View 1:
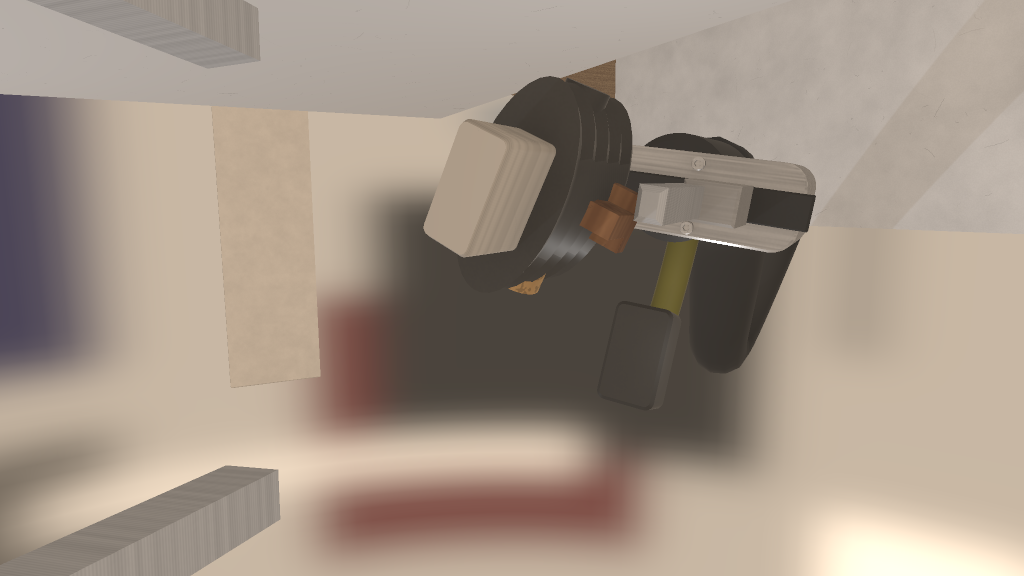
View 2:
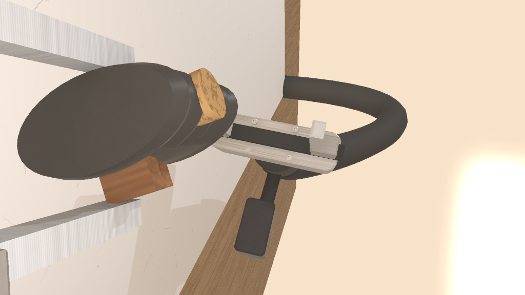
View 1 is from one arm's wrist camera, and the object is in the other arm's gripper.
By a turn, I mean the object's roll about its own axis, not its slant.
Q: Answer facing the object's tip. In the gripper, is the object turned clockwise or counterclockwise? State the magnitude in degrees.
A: Clockwise, 17°
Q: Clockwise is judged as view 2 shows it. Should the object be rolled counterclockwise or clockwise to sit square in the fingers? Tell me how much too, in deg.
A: Clockwise, 17°
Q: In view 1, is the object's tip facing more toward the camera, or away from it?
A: Toward
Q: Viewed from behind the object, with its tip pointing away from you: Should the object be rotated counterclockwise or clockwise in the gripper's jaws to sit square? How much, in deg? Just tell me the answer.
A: Clockwise, 17°
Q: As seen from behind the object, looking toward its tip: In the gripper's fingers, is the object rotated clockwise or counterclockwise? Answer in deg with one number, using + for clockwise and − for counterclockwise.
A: -17
